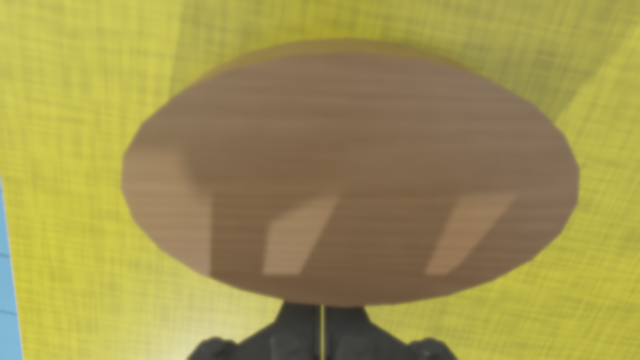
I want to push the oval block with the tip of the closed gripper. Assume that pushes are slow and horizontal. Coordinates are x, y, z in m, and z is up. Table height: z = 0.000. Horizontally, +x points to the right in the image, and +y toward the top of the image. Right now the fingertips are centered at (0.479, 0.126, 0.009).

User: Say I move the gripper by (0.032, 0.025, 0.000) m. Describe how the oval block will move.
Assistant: It slides, and turns counterclockwise by about 25° (seen from above).
